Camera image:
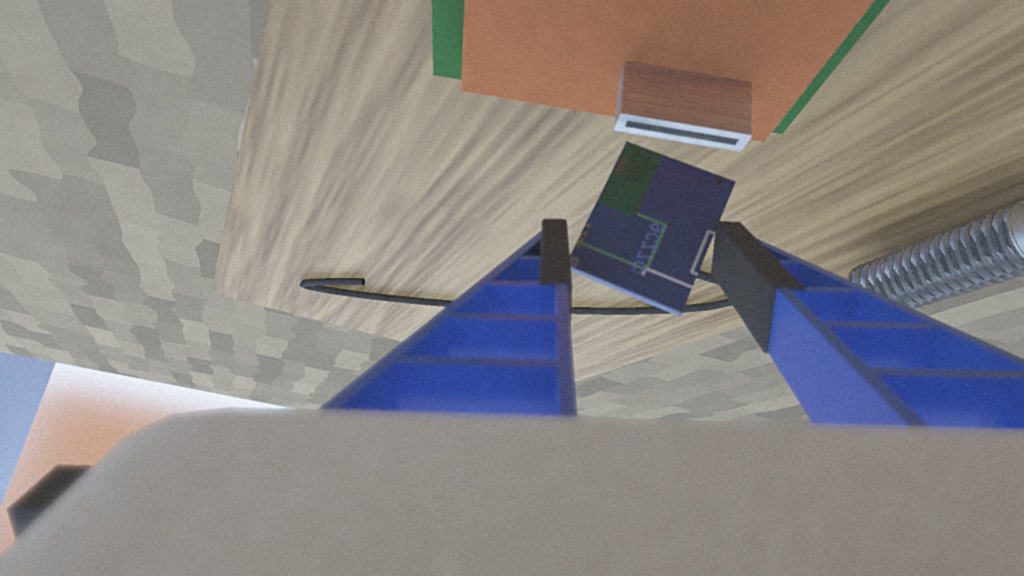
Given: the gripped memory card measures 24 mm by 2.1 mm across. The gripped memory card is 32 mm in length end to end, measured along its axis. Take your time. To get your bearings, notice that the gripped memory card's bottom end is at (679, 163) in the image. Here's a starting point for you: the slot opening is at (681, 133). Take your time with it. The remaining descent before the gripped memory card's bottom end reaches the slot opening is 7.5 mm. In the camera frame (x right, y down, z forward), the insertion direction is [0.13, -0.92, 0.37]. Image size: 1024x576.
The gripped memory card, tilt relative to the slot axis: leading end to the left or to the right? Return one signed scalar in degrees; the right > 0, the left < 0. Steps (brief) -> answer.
Leading end at (679, 163)
30 mm back along its center line: (625, 281)
If it were straight, that would be at (673, 295)
The difference has a component of 47.7 px to the left
At about 5.26 px/mm, that's 47.7 / 5.26 = 9.1 mm
Its back end leans asin(9.1 / 30) = 18° that way, so its leading end points to the right
So: 18
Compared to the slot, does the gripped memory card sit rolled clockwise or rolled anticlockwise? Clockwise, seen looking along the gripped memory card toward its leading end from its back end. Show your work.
Across its leading end, its midline runs from (626, 143) to (735, 183)
Matched to the slot, that would run from (627, 139) to (732, 187)
So it's rolled about 8° anticlockwise
So: Anticlockwise
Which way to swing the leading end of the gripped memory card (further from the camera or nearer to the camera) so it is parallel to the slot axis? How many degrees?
Nearer, 5°
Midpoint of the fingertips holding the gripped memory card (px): (639, 246)
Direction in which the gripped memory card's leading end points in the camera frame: [0.43, -0.83, 0.35]
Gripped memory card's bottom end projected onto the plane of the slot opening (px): (681, 132)
